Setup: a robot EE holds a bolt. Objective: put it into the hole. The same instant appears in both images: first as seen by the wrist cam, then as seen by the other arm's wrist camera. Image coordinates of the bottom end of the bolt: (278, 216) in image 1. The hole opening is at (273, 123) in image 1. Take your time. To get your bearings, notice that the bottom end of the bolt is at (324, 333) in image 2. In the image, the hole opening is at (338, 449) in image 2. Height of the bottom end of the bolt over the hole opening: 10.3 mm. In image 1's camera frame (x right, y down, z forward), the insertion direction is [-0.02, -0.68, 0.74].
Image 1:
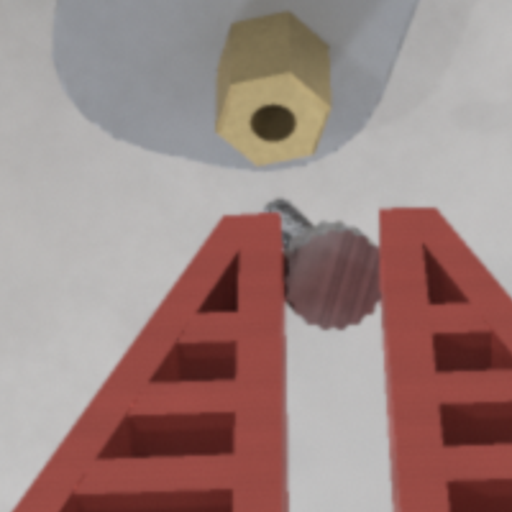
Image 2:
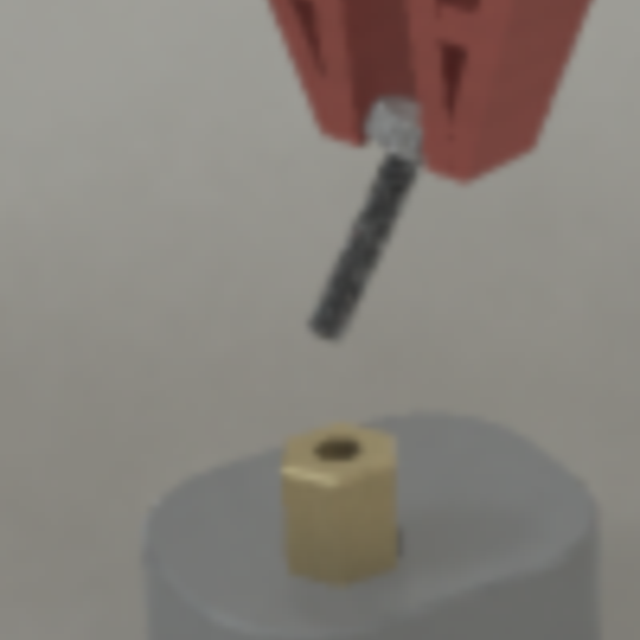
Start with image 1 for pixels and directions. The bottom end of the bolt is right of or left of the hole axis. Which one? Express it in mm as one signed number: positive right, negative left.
0.4
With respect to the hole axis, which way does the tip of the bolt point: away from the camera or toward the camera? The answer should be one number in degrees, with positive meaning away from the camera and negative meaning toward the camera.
24
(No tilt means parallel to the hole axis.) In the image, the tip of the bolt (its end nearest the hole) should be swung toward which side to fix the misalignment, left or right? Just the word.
right
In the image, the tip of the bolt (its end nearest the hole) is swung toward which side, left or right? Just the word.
left
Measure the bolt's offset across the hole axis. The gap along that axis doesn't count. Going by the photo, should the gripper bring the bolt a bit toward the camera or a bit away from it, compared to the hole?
A bit toward the camera, 1.2 mm.
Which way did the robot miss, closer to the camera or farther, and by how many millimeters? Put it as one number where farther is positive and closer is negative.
+1.2 mm
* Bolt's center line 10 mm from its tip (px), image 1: (309, 250)
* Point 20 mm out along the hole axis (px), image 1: (274, 288)
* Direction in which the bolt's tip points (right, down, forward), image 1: [-0.23, -0.30, 0.92]
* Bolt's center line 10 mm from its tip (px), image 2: (379, 213)
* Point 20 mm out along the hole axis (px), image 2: (325, 206)
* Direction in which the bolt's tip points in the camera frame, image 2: [-0.42, 0.89, 0.18]
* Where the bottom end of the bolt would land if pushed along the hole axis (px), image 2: (330, 457)
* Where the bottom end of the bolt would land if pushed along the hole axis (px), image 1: (278, 135)
